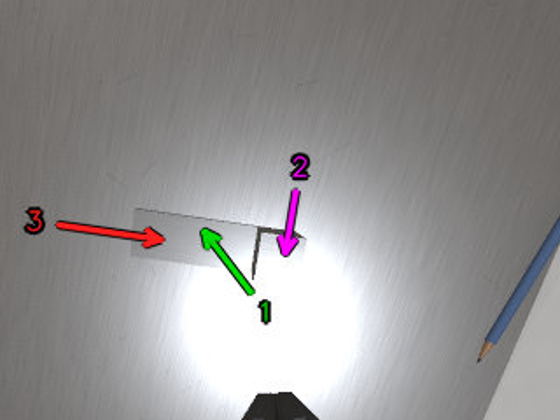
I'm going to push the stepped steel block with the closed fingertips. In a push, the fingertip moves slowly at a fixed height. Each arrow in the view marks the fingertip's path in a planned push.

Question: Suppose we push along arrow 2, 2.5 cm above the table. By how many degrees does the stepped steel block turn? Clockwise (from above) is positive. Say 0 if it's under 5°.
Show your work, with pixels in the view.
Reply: The push goes from [295, 191] to [285, 252].
In the view, it goes mostly down.
The center of mass is at [244, 250].
The push's line passes right of the center of mass.
Pushing down, right of the center of mass, turns it clockwise.
Answer: 36
